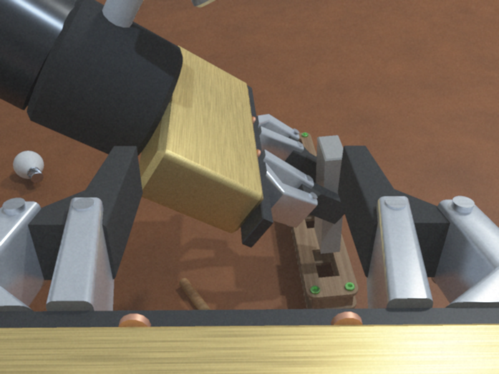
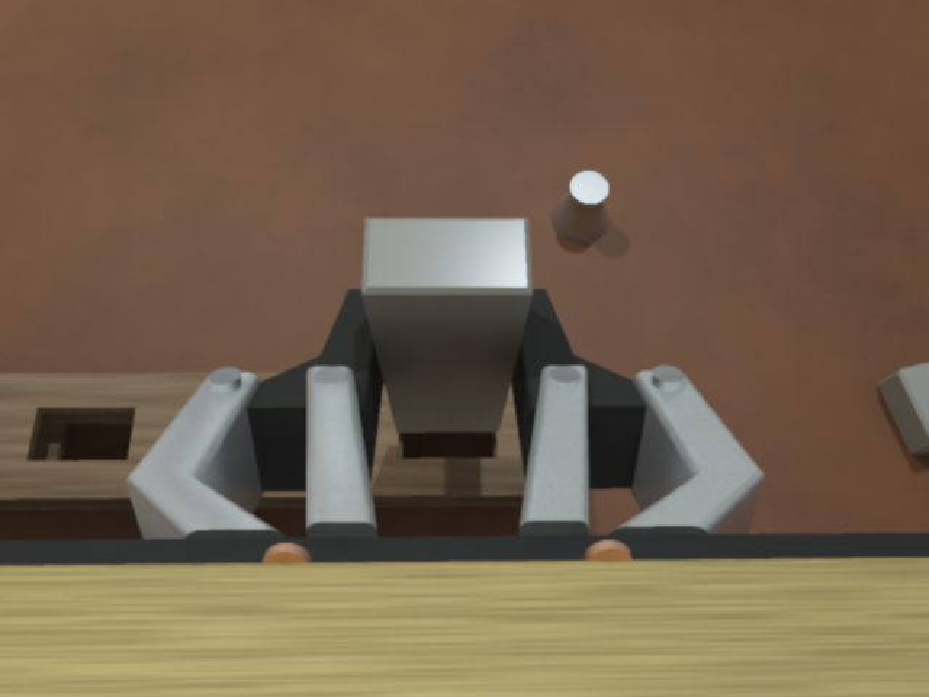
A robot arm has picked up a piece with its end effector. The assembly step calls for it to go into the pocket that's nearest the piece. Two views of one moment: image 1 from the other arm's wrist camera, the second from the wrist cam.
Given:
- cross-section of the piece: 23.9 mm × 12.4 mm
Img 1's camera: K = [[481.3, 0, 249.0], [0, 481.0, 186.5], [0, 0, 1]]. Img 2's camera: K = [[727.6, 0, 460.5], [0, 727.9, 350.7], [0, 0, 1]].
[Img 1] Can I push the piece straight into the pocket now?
Yes. It's lined up and straight, so slide it straight in.

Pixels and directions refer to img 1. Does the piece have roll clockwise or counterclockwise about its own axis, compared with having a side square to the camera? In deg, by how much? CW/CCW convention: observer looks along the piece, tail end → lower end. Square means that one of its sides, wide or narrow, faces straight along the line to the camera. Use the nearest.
13 deg counterclockwise
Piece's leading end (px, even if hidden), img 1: [326, 240]
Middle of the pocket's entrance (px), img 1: [325, 262]
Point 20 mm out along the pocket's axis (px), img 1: [326, 242]
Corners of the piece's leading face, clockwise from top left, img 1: [315, 229], [331, 228], [338, 251], [321, 253]
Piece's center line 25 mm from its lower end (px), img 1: [328, 212]
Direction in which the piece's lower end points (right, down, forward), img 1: [0.06, 0.78, 0.62]
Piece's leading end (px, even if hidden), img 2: [447, 407]
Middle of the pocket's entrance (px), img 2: [447, 431]
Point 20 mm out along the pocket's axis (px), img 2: [447, 409]
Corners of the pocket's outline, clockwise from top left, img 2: [399, 405], [495, 405], [497, 458], [398, 458]
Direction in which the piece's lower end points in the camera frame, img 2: [-0.02, 0.37, 0.93]
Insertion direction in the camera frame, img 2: [-0.02, 0.37, 0.93]
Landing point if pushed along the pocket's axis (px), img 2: [447, 431]
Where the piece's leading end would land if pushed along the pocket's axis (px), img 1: [325, 262]
